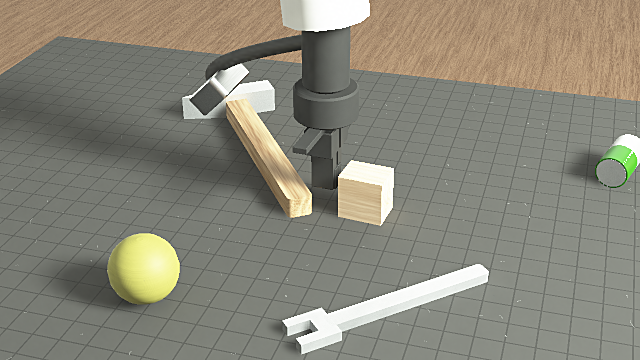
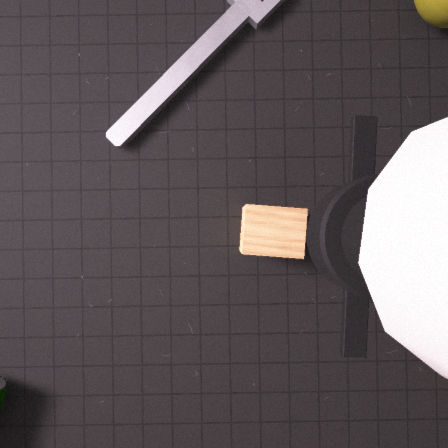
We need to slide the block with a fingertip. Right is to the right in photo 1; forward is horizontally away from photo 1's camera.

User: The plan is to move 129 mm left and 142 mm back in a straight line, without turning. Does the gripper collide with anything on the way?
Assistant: Yes.
